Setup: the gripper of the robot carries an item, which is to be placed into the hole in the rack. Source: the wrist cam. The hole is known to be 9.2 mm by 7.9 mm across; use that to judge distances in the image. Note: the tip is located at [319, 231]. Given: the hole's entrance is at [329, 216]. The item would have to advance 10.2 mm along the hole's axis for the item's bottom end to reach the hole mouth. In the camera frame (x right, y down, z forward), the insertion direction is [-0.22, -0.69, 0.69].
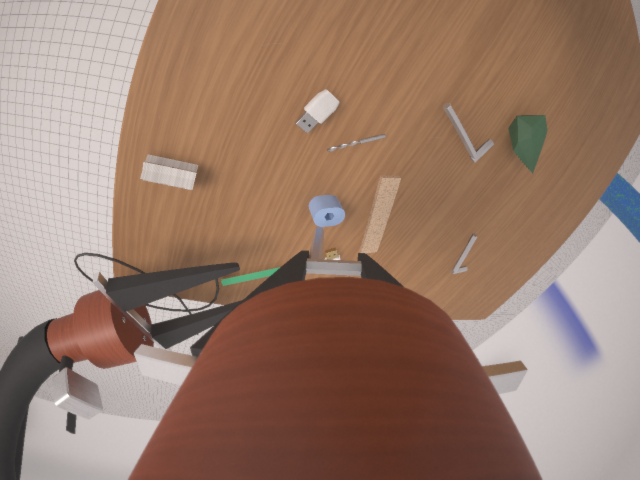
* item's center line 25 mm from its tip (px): [318, 240]
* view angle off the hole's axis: 42 deg
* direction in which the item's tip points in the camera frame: [0.08, -0.31, 0.95]
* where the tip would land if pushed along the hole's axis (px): [316, 223]
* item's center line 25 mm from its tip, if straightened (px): [327, 252]
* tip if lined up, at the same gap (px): [332, 224]

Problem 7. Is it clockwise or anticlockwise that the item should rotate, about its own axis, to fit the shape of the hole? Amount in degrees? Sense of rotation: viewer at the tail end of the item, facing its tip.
Hard to tell from this view: somewhere between 12 deg clockwise and 20 deg anticlockwise. A closer look or another angle would help.

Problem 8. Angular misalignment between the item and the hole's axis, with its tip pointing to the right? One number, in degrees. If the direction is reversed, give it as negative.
+6

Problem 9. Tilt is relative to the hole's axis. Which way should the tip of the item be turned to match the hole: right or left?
Left

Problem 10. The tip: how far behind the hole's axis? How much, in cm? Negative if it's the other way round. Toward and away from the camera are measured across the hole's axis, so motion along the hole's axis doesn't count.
+0.2

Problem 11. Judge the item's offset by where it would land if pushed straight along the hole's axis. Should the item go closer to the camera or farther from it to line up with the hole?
Closer

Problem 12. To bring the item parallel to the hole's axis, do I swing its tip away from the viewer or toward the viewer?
toward
